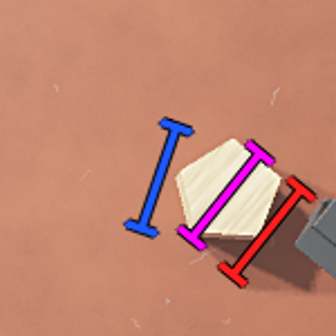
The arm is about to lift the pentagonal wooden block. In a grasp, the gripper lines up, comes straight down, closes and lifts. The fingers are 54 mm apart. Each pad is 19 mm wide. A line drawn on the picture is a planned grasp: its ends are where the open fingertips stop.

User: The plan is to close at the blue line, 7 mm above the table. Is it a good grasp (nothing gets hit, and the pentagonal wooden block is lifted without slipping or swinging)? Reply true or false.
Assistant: false
